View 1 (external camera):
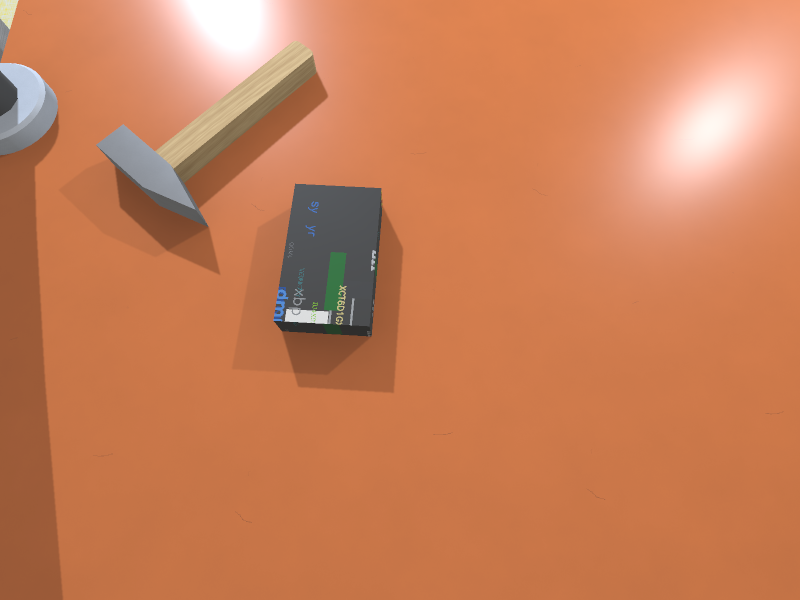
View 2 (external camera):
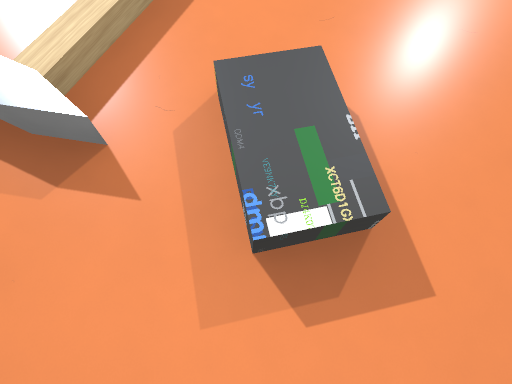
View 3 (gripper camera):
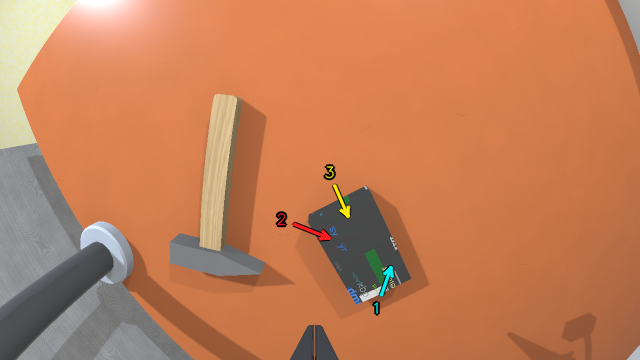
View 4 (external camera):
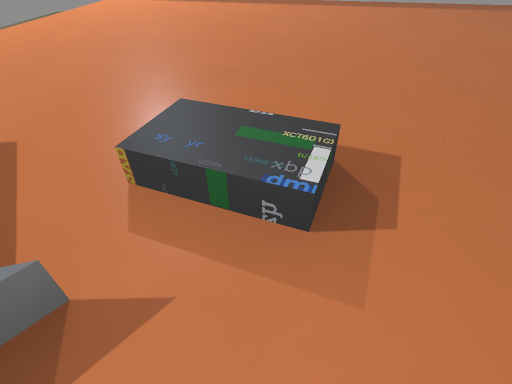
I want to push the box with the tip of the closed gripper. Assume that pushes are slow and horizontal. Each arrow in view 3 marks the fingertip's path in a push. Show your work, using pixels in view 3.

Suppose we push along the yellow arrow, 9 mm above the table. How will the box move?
Center of mass: (361, 248)
Path: (334, 185) to (347, 215)
The line of the push goes through the center of mass.
That leaves almost no lever to turn it.
Answer: It slides along with almost no turn.
